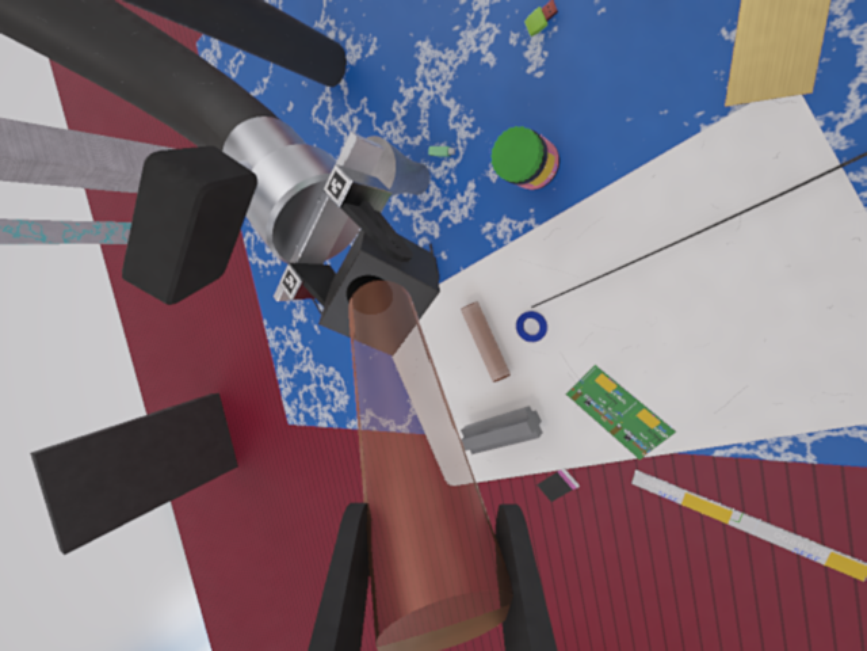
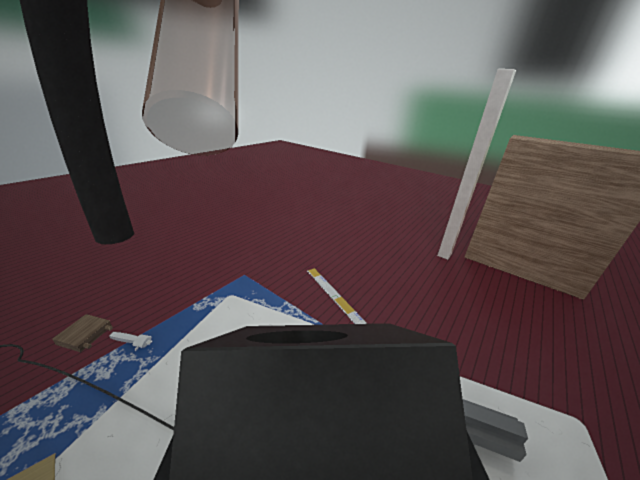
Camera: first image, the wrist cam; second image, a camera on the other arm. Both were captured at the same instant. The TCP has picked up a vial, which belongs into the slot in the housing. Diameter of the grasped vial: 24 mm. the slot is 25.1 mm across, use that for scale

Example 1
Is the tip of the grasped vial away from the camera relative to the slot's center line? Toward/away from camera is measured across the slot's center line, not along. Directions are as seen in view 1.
no
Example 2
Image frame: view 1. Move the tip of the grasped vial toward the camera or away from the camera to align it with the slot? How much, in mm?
away, 28.5 mm
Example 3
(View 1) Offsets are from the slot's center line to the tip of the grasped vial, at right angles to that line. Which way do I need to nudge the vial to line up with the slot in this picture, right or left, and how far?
Left, 5.4 mm
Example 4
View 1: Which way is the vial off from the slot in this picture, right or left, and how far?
Right, 5.4 mm
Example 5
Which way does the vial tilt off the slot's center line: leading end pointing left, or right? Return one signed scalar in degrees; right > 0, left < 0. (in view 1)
-9
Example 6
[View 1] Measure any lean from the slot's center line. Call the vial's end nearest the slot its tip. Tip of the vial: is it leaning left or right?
Left.
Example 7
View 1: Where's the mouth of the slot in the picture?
(369, 295)
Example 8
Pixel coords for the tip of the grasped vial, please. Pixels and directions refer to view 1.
(380, 307)
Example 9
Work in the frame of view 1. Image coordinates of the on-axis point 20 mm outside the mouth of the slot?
(366, 316)
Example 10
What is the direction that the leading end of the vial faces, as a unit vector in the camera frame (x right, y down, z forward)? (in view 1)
[-0.23, -0.56, 0.80]
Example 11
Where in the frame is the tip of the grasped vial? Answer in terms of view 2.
(193, 130)
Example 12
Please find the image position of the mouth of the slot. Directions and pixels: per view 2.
(297, 335)
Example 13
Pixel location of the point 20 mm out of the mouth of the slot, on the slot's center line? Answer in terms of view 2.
(297, 256)
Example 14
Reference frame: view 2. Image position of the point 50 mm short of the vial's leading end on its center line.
(202, 14)
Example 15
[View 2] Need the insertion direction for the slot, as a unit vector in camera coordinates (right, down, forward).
[0.02, 0.97, -0.23]
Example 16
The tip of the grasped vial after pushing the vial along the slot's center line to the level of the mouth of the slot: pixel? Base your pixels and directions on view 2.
(171, 341)
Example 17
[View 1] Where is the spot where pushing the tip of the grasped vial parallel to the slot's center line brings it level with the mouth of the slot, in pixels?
(385, 248)
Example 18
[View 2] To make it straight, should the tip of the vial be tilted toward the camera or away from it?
The tip should be tilted 9° away from the camera.
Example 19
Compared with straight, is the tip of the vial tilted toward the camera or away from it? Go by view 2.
The tip is tilted 9° toward the camera.
